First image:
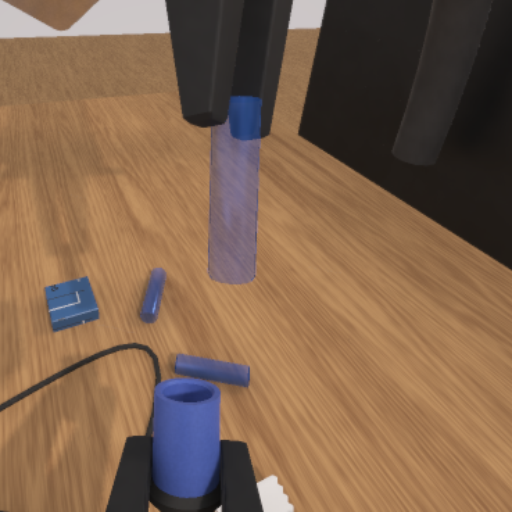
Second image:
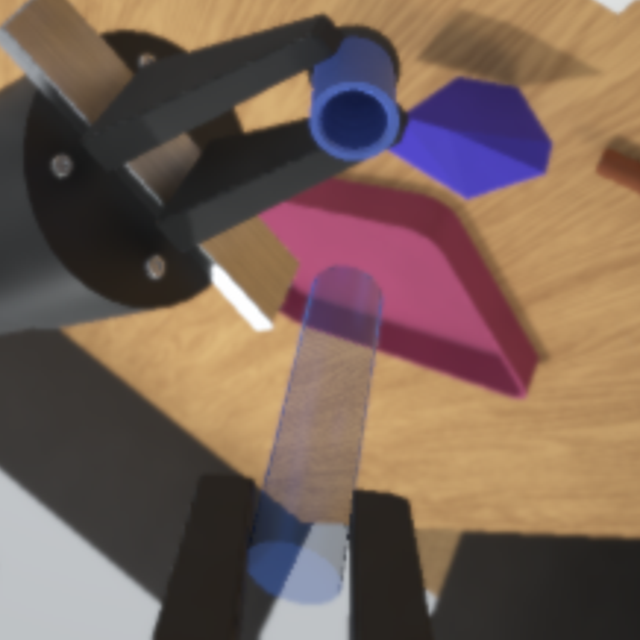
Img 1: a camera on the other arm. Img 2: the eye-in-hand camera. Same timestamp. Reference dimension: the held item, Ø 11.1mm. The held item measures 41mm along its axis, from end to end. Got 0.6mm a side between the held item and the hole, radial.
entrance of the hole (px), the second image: (354, 121)
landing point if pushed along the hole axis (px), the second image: (348, 182)
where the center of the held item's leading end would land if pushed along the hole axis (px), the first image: (230, 407)
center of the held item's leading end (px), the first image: (231, 277)
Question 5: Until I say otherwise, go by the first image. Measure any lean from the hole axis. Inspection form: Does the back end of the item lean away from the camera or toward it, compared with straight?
The back end leans 10.7° toward the camera.
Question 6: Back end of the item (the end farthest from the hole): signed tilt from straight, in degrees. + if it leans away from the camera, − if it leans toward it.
-10.7°
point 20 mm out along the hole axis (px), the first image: (188, 307)
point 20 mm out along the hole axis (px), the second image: (354, 185)
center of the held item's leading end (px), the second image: (348, 289)
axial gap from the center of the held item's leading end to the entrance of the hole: 2.87 cm
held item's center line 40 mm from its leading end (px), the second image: (294, 564)
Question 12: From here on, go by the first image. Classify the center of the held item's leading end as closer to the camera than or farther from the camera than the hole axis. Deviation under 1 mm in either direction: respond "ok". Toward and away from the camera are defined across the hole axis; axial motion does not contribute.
closer
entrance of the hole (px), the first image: (187, 390)
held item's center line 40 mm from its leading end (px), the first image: (236, 103)
